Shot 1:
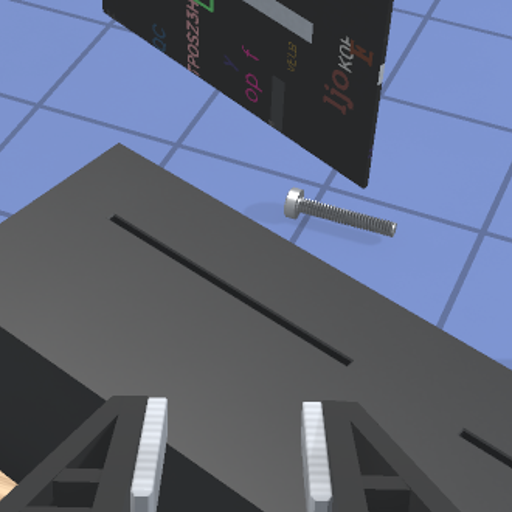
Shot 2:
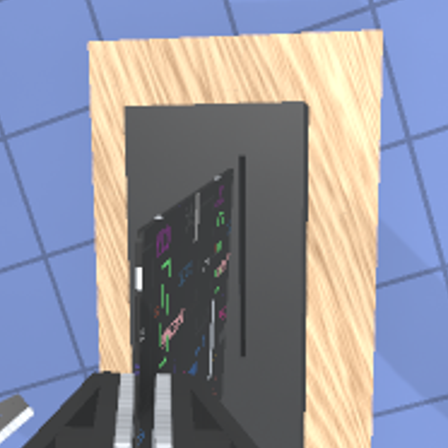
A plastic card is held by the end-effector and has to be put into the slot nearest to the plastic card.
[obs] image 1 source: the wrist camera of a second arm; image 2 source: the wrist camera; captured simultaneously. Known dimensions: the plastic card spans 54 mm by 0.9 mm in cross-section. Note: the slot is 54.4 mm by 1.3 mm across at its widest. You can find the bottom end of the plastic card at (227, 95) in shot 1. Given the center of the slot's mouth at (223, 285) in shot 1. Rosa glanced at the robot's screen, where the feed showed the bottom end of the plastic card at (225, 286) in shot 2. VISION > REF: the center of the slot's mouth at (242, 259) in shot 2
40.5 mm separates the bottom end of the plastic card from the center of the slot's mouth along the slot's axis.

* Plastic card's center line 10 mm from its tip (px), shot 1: (228, 40)
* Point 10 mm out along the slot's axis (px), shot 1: (223, 243)
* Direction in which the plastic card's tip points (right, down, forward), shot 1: [-0.03, 0.60, 0.80]
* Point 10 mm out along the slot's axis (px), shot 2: (238, 263)
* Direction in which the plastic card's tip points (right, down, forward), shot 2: [0.22, -0.28, 0.93]
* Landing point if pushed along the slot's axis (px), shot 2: (242, 263)
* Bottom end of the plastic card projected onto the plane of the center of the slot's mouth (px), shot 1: (229, 289)

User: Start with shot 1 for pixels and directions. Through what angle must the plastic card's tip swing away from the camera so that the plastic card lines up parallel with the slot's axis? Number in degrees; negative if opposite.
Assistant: -4

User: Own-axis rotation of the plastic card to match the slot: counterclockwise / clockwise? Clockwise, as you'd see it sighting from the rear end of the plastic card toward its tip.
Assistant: Counterclockwise

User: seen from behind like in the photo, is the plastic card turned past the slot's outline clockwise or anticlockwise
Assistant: clockwise

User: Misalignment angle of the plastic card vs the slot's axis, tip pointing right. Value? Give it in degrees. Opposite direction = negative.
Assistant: -1

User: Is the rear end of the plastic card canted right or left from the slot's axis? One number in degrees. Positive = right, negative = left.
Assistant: 1

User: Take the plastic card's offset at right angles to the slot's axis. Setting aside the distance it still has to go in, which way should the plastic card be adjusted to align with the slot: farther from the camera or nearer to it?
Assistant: Farther

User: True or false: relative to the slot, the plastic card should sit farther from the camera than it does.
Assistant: True
